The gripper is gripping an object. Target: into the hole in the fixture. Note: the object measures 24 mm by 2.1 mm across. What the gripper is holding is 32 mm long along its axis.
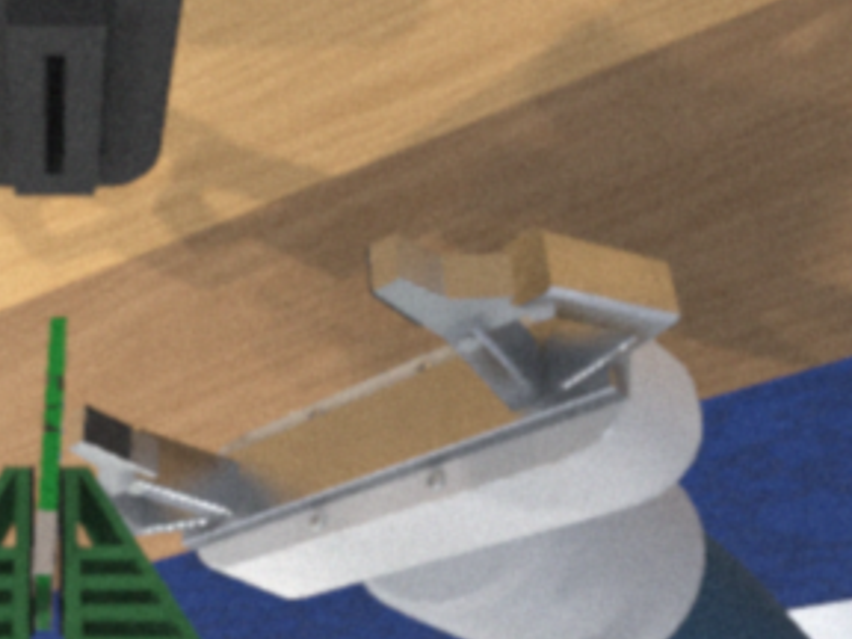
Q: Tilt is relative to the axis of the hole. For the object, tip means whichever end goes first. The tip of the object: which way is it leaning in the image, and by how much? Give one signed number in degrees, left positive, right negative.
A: -3.3°
